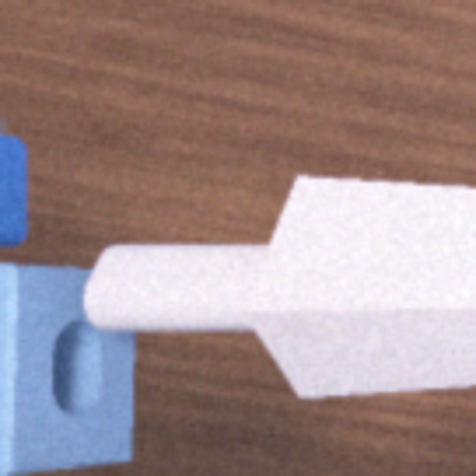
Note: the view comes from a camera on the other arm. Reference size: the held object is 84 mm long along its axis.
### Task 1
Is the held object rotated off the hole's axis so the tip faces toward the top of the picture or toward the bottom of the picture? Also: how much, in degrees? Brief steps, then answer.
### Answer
Tip at (108, 288)
20 mm back along its center line: (374, 287)
If it were straight, that would be at (359, 287)
The difference has a component of 1.3 px toward the top of the picture
At about 12.61 px/mm, that's 1.3 / 12.61 = 0.1 mm
Its back end leans asin(0.1 / 20) = 0° that way
So: 0 degrees

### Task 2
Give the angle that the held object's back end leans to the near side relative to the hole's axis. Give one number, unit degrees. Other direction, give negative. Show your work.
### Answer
If it were straight, the held object would be seen about 54° from end-on
It's seen about 60° from end-on
Its back end leans 60 - 54 = 6° to the far side, so its tip points to the near side
So: -6

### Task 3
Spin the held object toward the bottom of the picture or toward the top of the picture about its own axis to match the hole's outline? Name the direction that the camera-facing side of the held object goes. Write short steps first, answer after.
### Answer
Across its tip, its midline runs from (90, 324) to (125, 252)
Matched to the hole, that would run from (107, 333) to (109, 242)
So it's rolled about 37° toward the top of the picture
So: down
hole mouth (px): (77, 368)
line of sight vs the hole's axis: 53 degrees
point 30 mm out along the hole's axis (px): (455, 368)
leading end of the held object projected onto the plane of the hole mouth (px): (79, 288)
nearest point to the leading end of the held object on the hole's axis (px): (106, 368)
